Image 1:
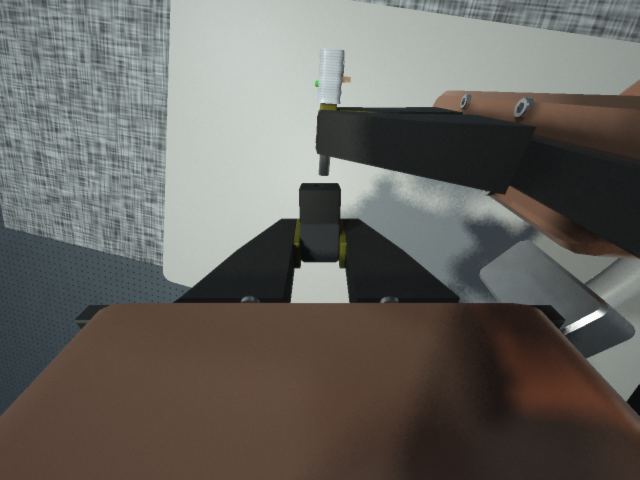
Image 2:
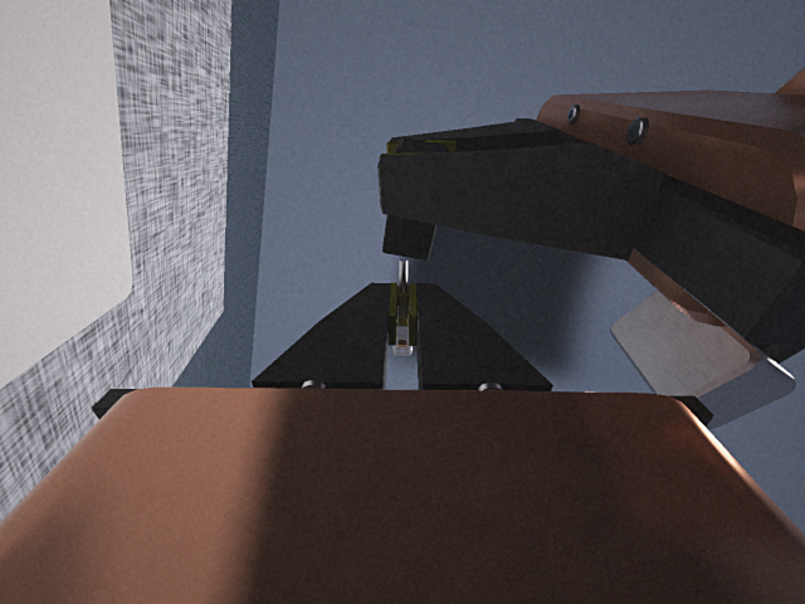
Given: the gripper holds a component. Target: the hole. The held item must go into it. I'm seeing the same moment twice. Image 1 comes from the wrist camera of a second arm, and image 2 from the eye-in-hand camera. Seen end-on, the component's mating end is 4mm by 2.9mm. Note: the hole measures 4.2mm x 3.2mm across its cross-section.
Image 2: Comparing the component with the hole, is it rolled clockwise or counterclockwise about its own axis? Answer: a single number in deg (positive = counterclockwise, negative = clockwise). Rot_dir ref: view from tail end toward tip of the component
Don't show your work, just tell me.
-2.4

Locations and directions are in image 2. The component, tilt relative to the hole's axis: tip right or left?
Left

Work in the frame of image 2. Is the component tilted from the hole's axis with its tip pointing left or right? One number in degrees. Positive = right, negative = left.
-9.1

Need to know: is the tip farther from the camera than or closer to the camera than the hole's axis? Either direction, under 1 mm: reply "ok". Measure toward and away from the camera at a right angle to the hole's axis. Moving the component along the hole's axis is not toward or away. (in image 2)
Closer

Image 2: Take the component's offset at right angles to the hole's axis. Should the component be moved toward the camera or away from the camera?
away from the camera

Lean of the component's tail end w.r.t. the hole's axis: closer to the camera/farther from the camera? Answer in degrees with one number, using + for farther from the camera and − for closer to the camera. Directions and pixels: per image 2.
-3.3

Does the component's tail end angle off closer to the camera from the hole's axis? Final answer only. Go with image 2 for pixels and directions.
Yes
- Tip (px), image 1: (323, 174)
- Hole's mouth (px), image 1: (319, 185)
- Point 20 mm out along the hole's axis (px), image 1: (319, 128)
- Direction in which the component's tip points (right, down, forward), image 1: [-0.06, 0.85, 0.52]
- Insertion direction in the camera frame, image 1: [0.00, 0.93, 0.38]
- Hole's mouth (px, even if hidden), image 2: (406, 246)
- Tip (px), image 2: (403, 259)
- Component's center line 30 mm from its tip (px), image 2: (402, 334)
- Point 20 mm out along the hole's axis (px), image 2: (396, 297)
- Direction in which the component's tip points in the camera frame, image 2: [0.01, -0.85, -0.53]
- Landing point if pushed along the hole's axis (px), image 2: (405, 248)
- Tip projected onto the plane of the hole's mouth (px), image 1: (323, 185)

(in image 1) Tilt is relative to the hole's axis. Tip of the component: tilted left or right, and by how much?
Left by 3.6°

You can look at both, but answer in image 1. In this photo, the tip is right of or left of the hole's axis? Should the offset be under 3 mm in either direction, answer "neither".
neither

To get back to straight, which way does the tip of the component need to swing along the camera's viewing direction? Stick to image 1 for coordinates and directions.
Toward the camera
